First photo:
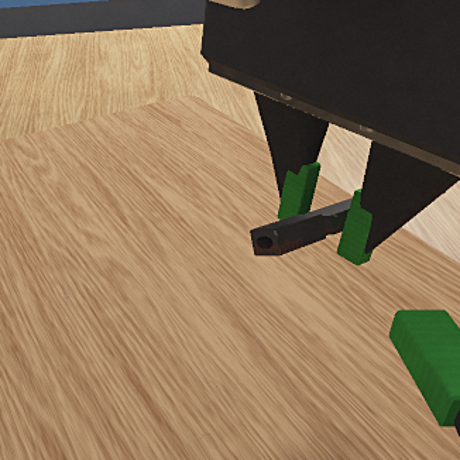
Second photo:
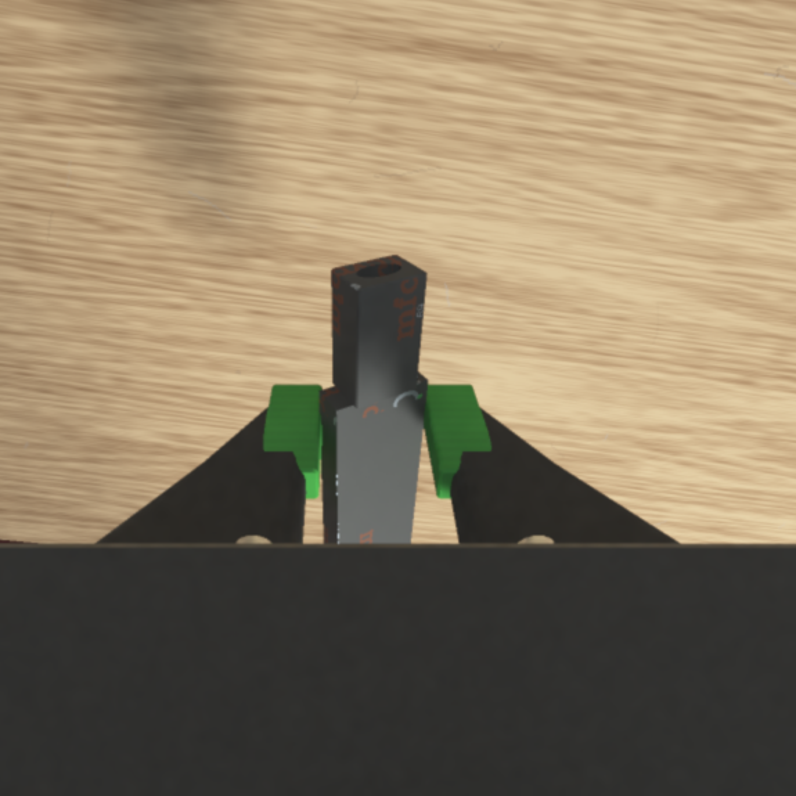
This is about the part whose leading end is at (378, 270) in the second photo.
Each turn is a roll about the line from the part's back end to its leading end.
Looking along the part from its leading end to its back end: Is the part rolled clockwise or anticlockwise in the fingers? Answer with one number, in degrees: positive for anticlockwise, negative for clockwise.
29.1
